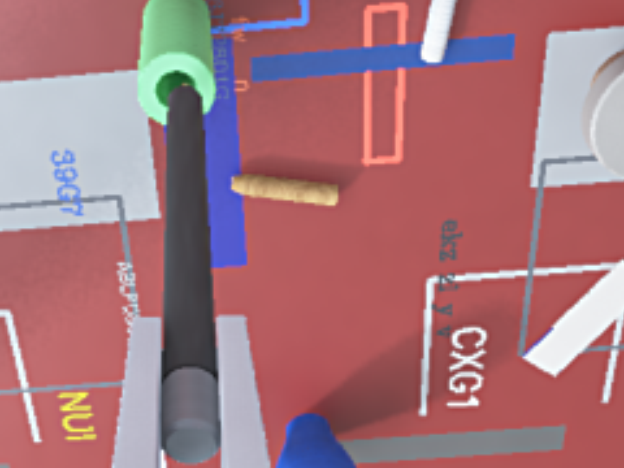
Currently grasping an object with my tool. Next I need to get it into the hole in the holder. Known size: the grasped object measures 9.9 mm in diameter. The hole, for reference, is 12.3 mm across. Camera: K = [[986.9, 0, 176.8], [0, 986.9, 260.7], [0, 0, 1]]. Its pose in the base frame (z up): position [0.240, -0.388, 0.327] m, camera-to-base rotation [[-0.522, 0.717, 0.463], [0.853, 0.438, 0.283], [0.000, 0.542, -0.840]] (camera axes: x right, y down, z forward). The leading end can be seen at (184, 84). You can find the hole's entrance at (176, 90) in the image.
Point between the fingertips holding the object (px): (189, 345)
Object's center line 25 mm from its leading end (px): (185, 122)
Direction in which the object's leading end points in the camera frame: [0.00, -0.54, 0.84]
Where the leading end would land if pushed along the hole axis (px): (184, 82)

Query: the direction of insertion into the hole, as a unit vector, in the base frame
[0.00, 0.00, -1.00]

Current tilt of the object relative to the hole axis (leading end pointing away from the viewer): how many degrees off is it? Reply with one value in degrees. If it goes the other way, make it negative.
0

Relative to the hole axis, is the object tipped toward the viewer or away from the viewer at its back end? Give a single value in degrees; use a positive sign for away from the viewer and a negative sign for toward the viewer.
0

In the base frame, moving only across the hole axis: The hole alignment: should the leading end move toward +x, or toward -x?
+x

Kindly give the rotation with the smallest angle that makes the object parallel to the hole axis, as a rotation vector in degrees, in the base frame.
[0, 0, 0]
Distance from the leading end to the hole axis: 0.0035 m
